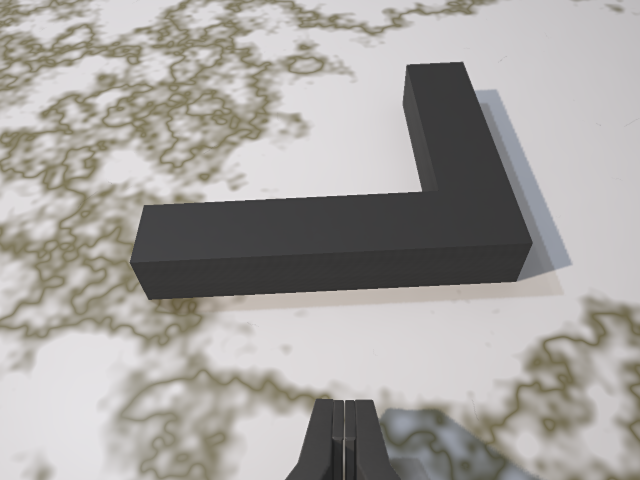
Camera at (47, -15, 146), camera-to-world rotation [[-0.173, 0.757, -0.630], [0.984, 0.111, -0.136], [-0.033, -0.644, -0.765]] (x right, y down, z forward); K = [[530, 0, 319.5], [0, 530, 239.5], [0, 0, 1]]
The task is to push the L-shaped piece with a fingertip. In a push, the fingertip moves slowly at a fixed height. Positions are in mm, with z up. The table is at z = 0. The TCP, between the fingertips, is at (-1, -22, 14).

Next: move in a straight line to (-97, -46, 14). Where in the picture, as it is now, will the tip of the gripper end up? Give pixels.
(316, 163)

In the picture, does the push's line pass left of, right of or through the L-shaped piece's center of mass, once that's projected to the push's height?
Left of it

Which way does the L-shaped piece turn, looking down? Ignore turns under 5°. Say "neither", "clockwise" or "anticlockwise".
clockwise

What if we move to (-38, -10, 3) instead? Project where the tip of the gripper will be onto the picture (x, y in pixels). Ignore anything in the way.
(400, 331)

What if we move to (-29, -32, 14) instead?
(323, 328)

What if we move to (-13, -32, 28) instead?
(311, 354)
